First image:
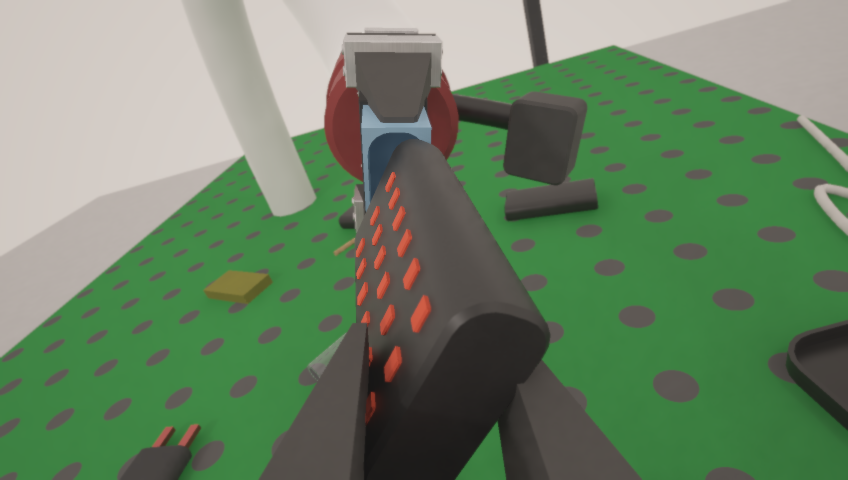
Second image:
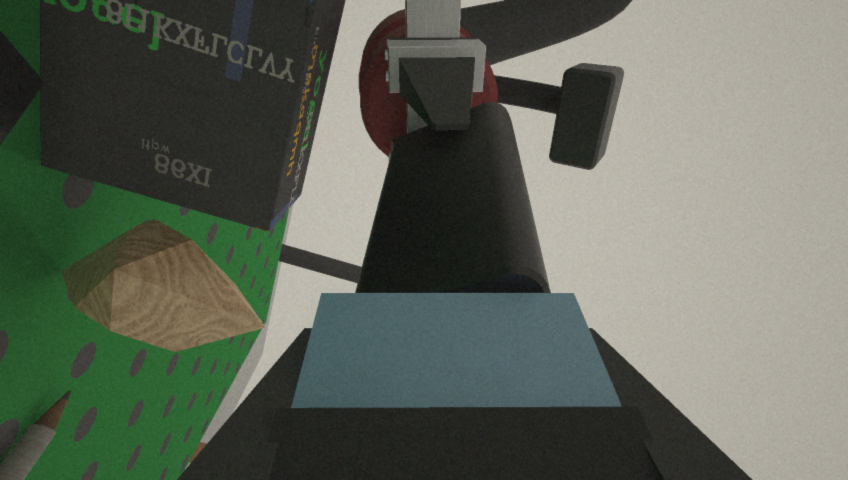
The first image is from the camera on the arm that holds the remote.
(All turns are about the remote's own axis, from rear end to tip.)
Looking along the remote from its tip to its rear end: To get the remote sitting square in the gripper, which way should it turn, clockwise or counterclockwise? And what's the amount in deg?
Clockwise, 24°

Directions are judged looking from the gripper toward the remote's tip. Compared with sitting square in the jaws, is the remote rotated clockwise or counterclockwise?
Clockwise

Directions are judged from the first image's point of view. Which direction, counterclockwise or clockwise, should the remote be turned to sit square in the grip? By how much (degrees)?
Counterclockwise, 24°
